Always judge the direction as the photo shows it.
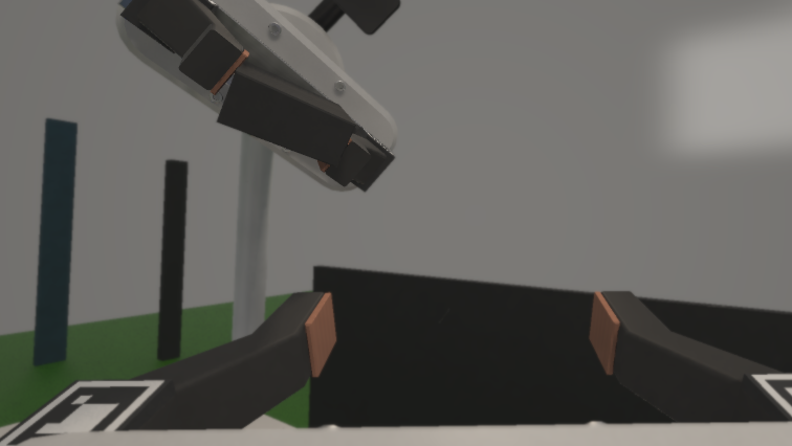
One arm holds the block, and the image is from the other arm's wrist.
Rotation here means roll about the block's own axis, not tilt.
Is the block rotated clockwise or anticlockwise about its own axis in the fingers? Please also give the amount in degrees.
anticlockwise, 16.3°
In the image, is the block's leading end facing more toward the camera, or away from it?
toward
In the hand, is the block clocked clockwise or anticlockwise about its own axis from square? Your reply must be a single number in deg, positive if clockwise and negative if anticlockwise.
-16.3
